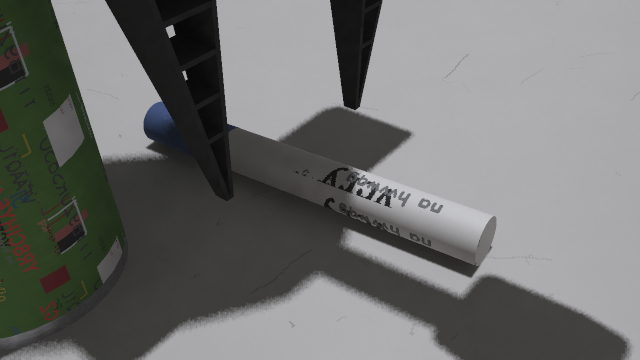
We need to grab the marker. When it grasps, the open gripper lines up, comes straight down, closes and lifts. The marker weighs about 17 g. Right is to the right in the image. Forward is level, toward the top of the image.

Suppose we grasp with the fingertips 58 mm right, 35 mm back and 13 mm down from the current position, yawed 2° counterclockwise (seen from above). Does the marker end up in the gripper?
Yes.
